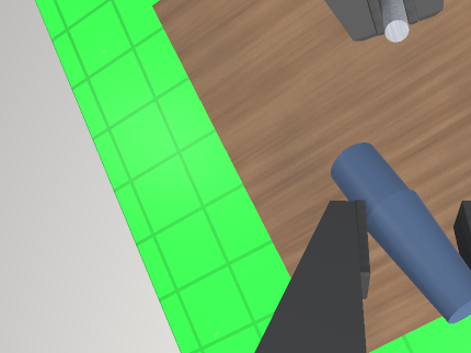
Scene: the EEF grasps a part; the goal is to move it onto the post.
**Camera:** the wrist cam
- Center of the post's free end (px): (396,31)
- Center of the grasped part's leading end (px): (352,162)
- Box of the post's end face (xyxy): [385, 20, 408, 42]
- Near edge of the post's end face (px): (396,20)
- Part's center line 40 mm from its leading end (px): (447,283)
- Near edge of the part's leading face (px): (351,145)
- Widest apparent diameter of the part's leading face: 52 px
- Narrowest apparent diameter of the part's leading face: 30 px
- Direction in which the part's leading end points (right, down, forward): [-0.48, -0.71, 0.51]
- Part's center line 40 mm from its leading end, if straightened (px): (359,301)
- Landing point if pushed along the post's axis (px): (351,128)
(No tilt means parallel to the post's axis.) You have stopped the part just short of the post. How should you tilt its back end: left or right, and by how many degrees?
Left, 28°
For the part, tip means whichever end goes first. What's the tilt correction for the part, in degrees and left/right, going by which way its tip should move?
28° right
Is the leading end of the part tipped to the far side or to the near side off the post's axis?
Near side
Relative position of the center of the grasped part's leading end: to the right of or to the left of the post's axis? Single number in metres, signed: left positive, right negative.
0.0134
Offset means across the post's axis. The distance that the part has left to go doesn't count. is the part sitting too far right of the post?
no
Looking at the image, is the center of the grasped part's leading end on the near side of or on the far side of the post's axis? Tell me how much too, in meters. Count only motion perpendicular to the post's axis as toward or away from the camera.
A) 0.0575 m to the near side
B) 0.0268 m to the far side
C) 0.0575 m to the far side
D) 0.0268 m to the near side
B
